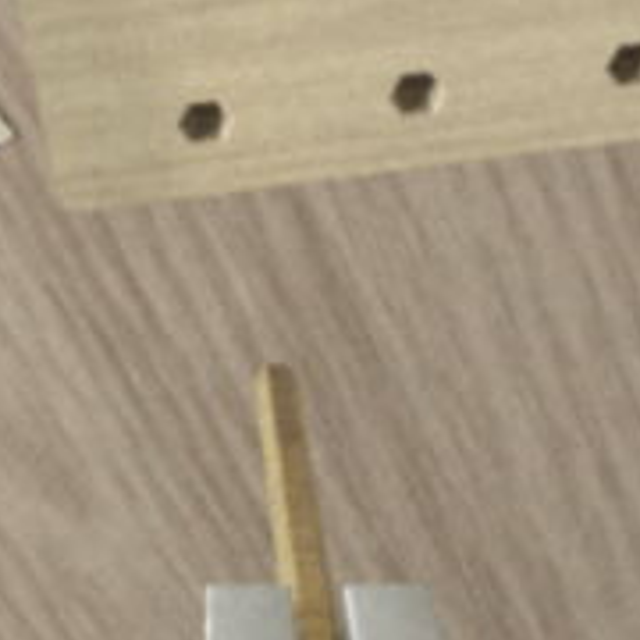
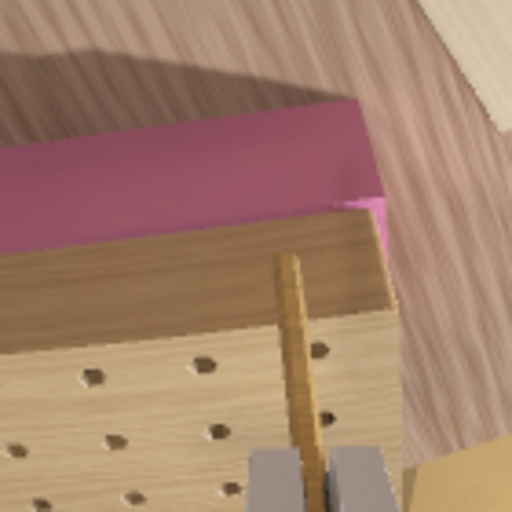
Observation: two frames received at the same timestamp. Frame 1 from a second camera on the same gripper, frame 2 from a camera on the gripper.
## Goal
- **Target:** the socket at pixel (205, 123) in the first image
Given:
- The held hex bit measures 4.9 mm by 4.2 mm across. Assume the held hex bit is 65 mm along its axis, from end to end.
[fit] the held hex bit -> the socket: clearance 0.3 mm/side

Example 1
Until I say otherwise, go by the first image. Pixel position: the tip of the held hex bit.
(275, 379)

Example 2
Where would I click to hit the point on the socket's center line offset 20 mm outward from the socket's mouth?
(216, 229)

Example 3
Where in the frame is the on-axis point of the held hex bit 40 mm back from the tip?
(310, 619)

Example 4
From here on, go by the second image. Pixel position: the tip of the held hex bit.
(284, 258)

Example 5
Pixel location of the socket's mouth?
(315, 351)

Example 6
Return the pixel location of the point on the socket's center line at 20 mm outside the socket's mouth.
(326, 428)

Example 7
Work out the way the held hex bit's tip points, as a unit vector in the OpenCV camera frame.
[-0.02, -0.67, 0.74]

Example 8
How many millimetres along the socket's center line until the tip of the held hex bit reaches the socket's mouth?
6 mm

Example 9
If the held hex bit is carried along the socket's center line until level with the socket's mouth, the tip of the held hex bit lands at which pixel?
(282, 237)

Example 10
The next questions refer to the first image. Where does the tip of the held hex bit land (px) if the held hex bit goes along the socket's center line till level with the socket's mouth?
(271, 346)

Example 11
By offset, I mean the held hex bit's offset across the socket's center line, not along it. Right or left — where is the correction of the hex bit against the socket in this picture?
Left

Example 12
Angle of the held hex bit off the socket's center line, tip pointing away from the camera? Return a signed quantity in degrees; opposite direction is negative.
7

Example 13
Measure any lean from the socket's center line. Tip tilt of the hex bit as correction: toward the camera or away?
As correction, the tip should be tilted 7° toward the camera.

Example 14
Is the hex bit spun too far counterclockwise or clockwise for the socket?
Clockwise

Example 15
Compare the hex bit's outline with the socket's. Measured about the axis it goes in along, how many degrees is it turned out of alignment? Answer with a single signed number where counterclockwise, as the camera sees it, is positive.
-9 degrees

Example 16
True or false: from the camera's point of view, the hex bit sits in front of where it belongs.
False

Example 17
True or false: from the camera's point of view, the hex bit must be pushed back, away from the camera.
False
